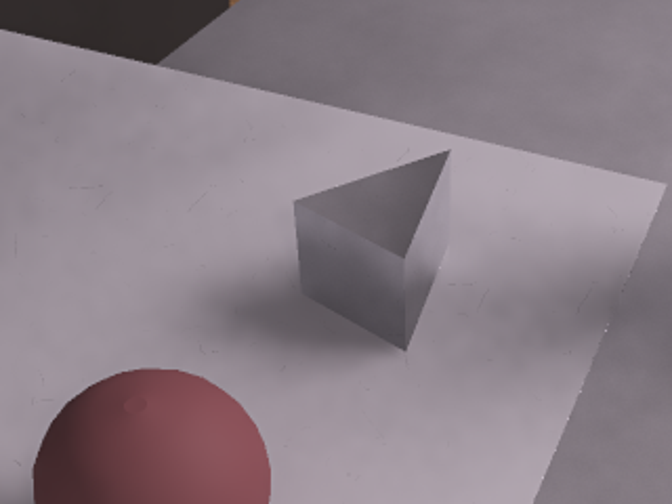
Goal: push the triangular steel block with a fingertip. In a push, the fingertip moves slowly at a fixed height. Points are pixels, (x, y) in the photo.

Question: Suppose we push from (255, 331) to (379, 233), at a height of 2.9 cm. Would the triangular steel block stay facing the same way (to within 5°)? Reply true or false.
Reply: true
